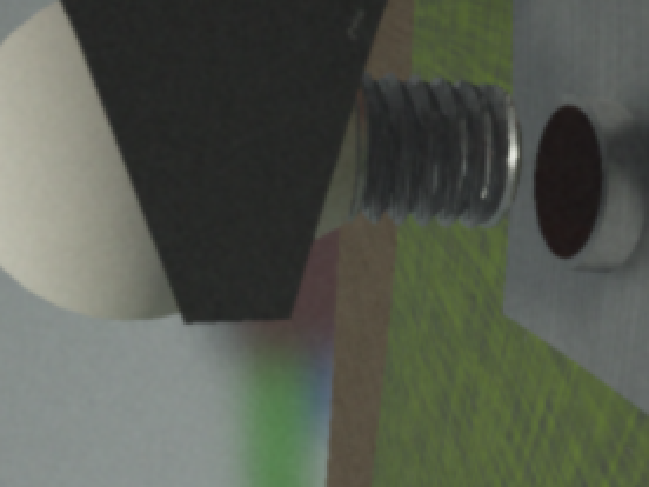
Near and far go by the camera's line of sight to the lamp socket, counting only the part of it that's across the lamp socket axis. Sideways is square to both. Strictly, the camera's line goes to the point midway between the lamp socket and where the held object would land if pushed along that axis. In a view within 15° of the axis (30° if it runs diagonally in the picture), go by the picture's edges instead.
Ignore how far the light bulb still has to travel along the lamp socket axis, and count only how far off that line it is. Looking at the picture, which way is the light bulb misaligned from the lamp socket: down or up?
Up

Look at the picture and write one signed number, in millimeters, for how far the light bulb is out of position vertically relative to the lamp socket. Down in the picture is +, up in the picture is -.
-3.0 mm

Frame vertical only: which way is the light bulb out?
Toward the top

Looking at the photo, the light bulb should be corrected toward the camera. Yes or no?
Yes
